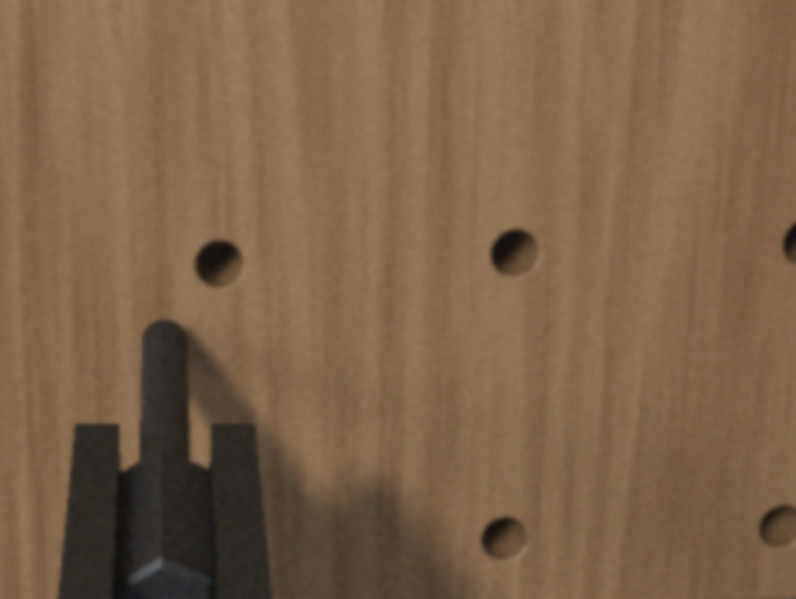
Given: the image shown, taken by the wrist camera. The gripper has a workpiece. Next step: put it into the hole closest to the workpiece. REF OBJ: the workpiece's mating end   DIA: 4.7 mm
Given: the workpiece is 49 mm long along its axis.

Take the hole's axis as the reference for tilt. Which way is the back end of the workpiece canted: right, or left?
It's canted left.

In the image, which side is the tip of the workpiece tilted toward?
Right

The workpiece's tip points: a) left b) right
b

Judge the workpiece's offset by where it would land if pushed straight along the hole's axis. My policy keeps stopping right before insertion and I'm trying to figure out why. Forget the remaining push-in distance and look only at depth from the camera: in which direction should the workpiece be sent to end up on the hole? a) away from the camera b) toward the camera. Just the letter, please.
b

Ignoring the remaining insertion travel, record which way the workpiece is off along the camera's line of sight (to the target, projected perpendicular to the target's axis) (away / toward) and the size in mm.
Away, 5.5 mm

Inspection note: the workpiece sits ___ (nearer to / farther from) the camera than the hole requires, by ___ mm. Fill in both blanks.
Farther from, 5.5 mm

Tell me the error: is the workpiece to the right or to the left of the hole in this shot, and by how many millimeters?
To the left, 7.6 millimeters

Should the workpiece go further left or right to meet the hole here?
right

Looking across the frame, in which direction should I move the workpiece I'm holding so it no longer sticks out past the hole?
To the right.

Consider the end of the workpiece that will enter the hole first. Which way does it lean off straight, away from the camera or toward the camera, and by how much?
Toward the camera, 8°

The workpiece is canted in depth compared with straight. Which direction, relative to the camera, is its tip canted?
Toward the camera

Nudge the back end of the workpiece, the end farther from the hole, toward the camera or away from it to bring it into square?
Toward the camera
